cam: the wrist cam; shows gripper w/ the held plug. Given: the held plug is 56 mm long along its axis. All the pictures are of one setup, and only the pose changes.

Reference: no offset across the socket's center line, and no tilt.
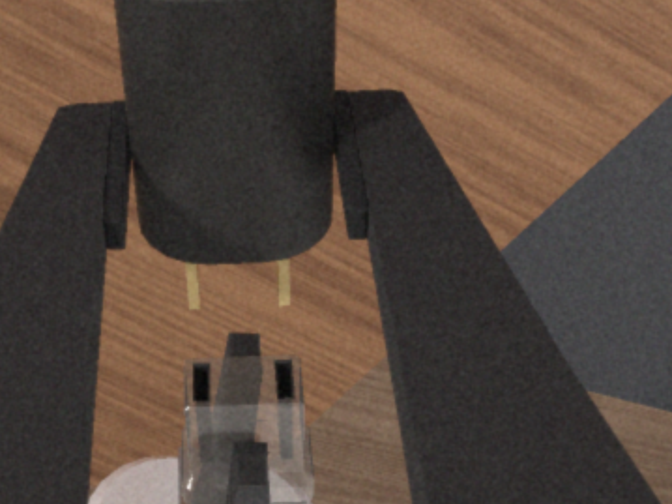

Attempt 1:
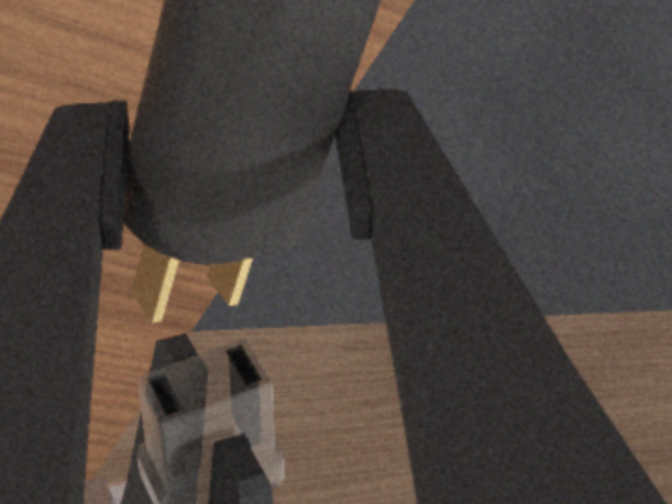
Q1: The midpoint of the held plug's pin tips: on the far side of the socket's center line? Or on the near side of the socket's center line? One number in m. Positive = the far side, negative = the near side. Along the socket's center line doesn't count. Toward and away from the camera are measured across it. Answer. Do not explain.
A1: 0.0005
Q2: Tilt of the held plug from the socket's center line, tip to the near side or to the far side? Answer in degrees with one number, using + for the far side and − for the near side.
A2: -5
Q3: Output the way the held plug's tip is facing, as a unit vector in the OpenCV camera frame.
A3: [-0.23, 0.85, 0.48]

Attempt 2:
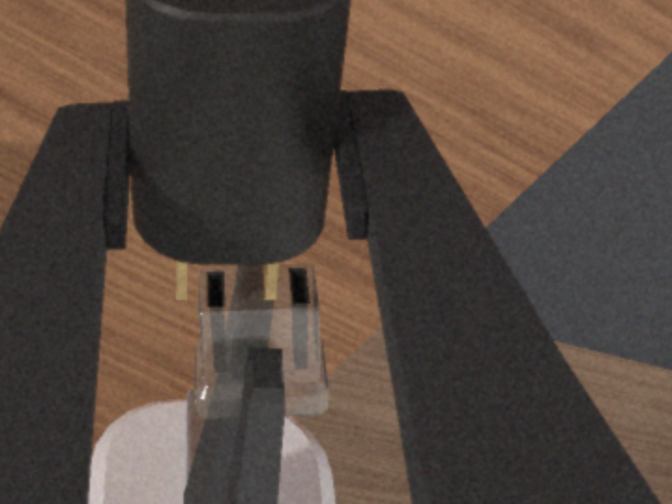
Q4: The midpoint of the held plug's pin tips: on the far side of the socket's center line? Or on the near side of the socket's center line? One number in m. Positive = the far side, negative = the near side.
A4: -0.0056
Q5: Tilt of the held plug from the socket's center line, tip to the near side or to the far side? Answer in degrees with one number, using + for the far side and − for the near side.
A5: 4
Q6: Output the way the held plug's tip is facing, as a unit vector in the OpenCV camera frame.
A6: [-0.01, 0.77, 0.64]

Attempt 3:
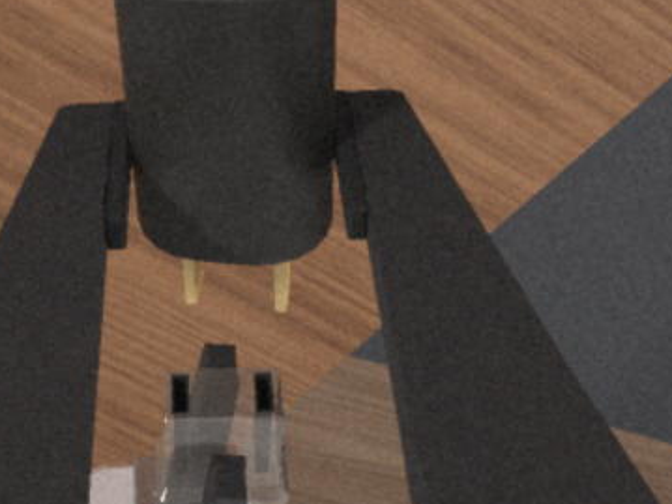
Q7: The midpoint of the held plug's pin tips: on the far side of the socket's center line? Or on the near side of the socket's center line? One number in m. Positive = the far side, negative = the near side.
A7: 0.0023
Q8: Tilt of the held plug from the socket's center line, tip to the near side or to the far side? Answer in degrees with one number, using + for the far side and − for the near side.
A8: 0
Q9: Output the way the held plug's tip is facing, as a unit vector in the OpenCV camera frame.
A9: [0.06, 0.81, 0.58]

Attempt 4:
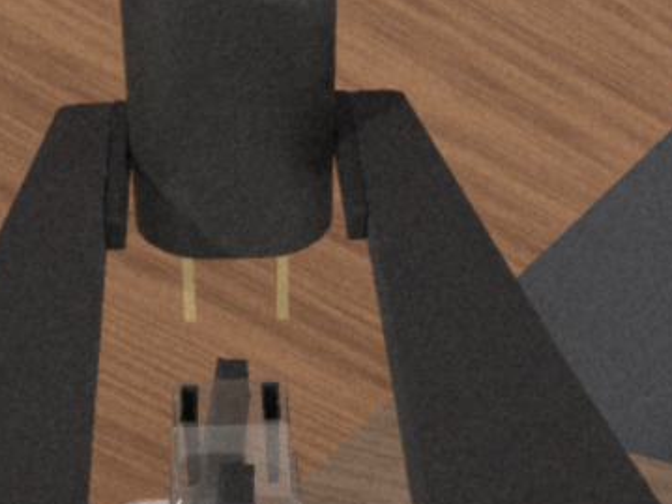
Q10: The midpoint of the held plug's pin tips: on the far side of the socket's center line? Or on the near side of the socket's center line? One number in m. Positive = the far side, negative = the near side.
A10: -0.0054
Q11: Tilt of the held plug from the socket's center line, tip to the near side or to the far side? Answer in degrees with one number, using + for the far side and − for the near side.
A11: -5
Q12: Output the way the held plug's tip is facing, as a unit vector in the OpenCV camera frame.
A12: [0.04, 0.89, 0.46]
